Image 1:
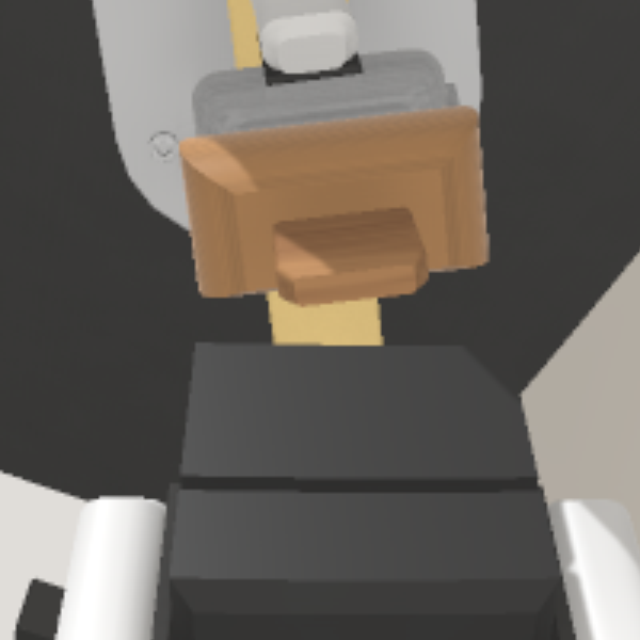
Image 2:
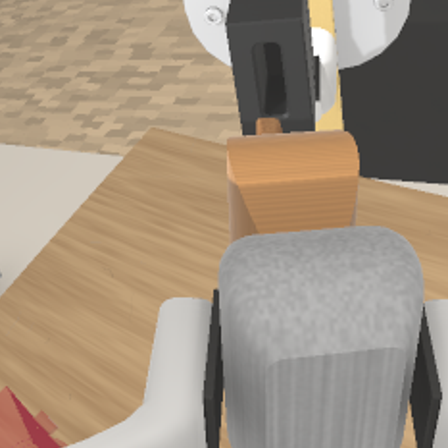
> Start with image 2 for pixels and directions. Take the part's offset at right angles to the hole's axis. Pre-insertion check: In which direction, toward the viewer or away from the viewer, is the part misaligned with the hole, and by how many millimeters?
Away from the viewer, 1.1 mm

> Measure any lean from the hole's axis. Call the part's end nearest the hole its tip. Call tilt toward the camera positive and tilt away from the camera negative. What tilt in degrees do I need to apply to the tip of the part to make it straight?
+4°

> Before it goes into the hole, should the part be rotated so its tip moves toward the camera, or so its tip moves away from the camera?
It should be rotated so its tip moves toward the camera.

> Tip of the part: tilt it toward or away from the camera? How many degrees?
Toward, 4°

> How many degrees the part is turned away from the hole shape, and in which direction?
7° clockwise

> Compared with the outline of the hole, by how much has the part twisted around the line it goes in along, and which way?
Clockwise, 7°.

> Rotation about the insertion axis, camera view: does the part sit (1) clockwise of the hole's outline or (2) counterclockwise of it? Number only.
1

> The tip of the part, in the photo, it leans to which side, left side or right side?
left

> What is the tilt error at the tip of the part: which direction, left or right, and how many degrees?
Left, 10°
